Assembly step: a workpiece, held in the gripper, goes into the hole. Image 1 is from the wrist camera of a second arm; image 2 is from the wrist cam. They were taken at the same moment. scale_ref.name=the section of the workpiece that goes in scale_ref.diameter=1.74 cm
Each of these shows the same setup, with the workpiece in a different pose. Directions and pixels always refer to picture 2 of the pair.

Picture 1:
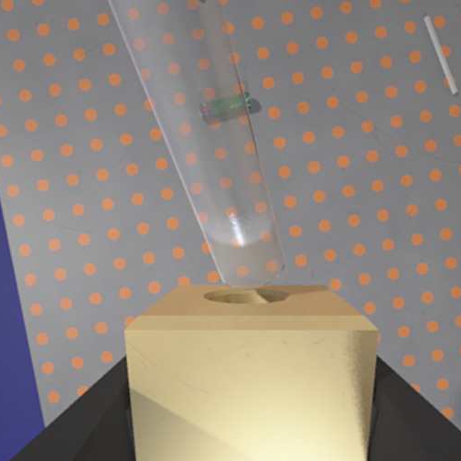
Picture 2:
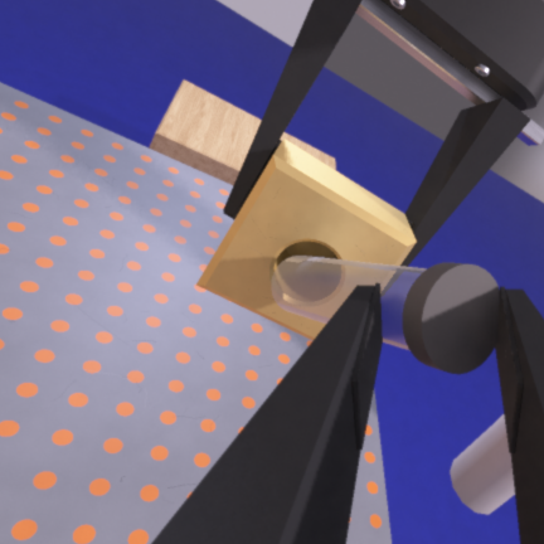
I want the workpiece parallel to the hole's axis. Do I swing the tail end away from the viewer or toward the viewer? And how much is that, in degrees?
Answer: Away, 22°
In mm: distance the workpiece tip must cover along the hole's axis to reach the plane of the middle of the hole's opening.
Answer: 6.2 mm

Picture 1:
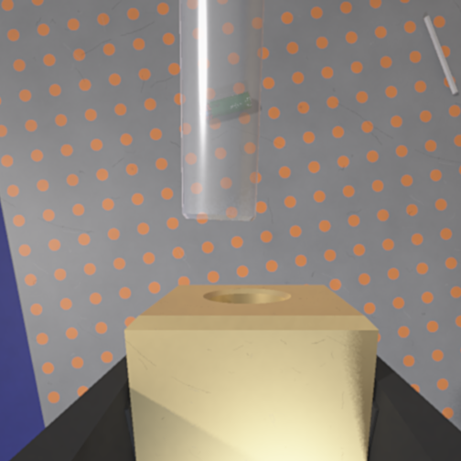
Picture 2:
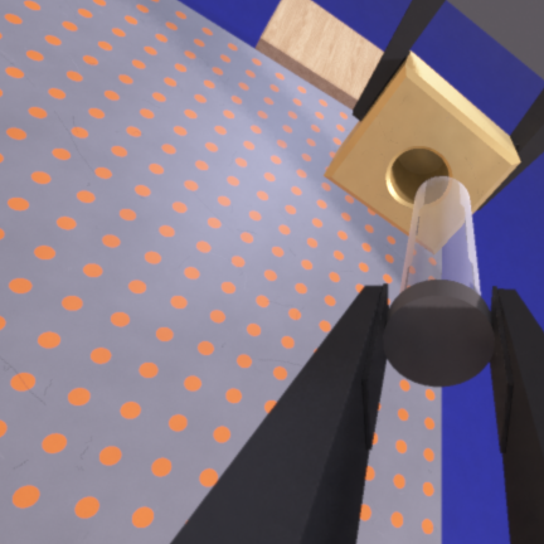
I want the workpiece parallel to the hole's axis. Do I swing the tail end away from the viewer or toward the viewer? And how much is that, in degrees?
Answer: Away, 2°
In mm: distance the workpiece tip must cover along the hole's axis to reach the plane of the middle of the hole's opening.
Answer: 19.0 mm

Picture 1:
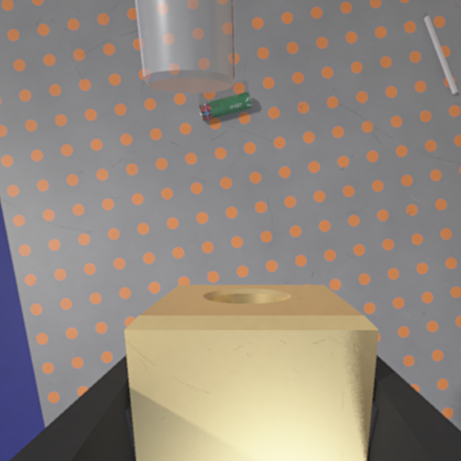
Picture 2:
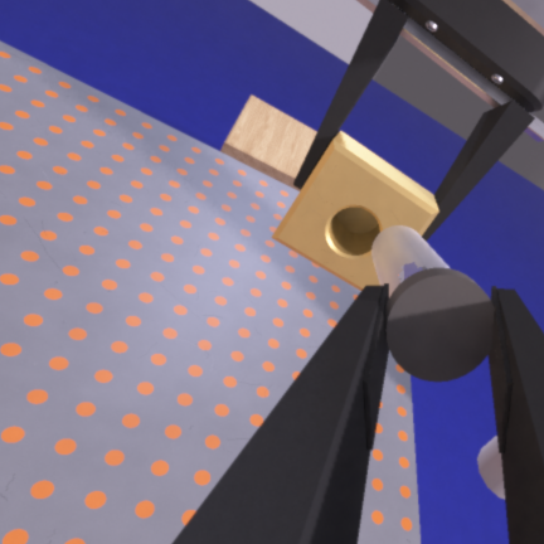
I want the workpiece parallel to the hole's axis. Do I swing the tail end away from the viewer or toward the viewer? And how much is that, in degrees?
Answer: Away, 8°
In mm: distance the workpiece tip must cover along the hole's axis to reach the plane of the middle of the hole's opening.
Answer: 43.3 mm

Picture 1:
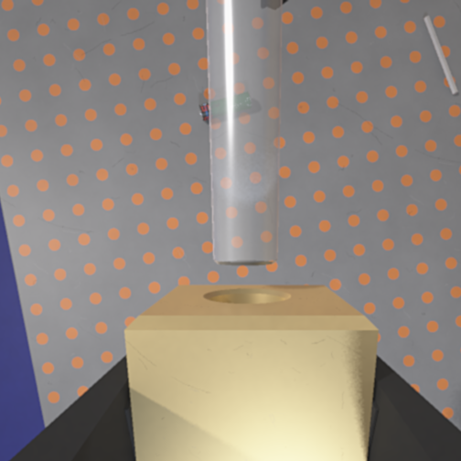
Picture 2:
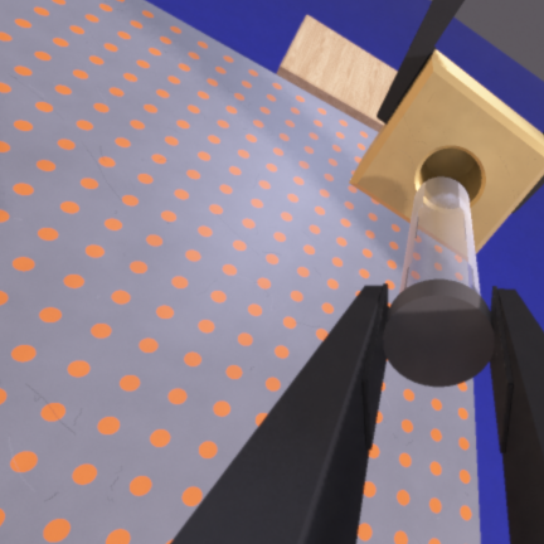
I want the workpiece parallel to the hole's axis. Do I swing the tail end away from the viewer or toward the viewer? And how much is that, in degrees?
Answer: 0°
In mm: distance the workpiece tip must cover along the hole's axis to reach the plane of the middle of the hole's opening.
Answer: 8.0 mm

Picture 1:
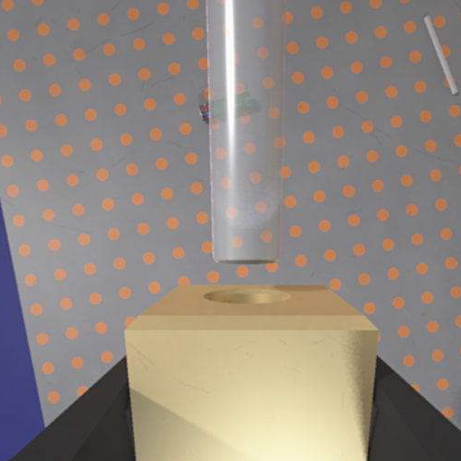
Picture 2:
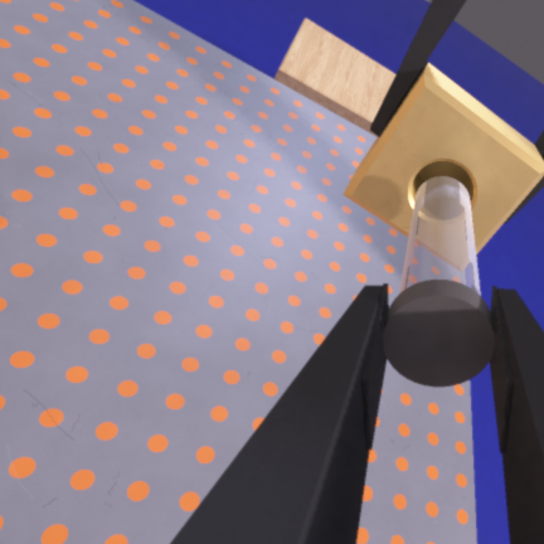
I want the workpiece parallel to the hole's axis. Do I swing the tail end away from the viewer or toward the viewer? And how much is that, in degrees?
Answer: 0°
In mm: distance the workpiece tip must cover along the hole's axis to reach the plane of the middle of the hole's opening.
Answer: 8.8 mm

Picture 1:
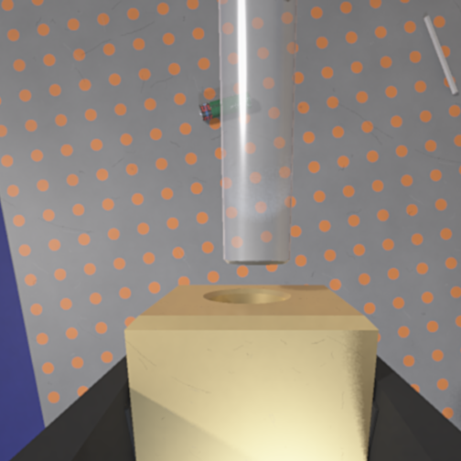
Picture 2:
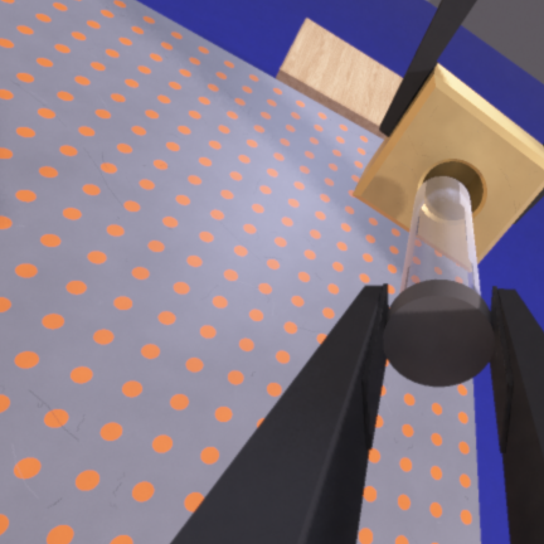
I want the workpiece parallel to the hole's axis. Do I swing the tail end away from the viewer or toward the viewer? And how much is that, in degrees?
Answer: 0°
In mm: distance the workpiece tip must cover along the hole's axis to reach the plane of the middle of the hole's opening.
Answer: 8.4 mm
